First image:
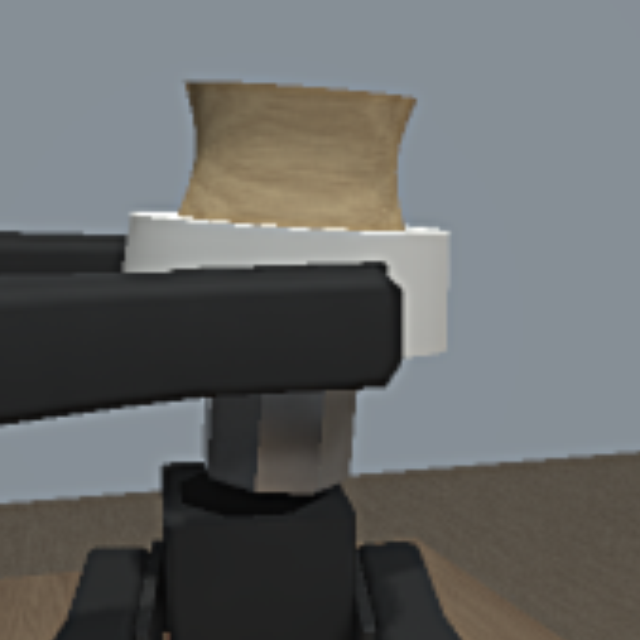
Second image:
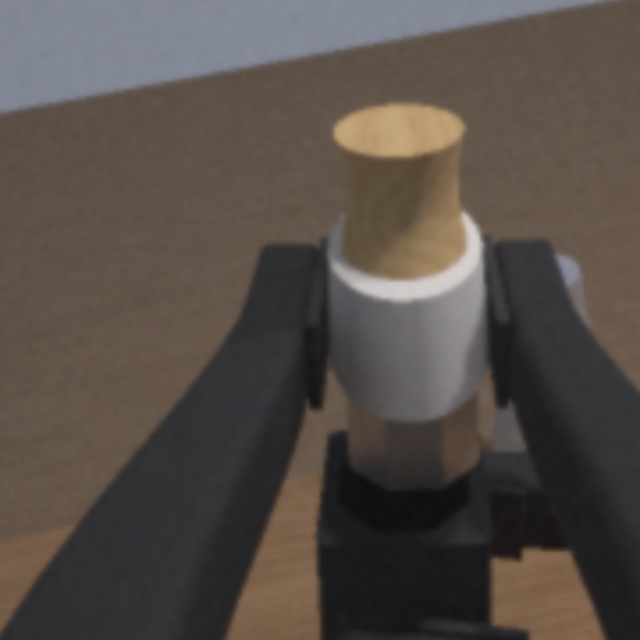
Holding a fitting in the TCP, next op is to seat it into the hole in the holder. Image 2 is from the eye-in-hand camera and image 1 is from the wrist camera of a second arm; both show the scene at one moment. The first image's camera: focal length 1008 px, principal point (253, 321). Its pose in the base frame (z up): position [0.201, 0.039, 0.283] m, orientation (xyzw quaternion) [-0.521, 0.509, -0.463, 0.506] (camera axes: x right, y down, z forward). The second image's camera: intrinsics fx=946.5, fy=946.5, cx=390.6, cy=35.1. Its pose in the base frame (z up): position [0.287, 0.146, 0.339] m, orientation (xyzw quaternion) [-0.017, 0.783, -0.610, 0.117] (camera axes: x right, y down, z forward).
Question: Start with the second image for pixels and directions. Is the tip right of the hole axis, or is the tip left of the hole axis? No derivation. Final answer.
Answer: right

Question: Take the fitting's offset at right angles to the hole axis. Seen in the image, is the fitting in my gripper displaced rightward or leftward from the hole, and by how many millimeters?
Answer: Rightward, 1 mm

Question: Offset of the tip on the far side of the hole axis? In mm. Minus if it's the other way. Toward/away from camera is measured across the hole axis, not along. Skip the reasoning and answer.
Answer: 2

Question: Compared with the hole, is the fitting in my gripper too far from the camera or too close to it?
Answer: It's too far from the camera.

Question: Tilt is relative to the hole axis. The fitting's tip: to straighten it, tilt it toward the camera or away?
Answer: Away, by 5°.

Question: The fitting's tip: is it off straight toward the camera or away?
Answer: Toward, by 5°.
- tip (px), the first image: (274, 470)
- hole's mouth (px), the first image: (251, 488)
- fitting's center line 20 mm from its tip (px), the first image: (286, 299)
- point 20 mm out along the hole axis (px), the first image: (248, 320)
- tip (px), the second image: (414, 452)
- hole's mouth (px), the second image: (404, 482)
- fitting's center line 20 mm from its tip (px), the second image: (407, 305)
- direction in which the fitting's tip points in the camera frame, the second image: [0.05, 0.99, 0.15]
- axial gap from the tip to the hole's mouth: 3 mm
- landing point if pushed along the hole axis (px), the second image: (414, 469)
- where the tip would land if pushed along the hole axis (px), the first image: (274, 491)

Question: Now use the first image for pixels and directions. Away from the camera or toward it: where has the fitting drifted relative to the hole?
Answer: Toward it

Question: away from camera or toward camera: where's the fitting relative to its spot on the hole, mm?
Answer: toward camera, 1 mm

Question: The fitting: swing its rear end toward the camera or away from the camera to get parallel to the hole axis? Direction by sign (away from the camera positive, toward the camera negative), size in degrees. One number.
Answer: -2
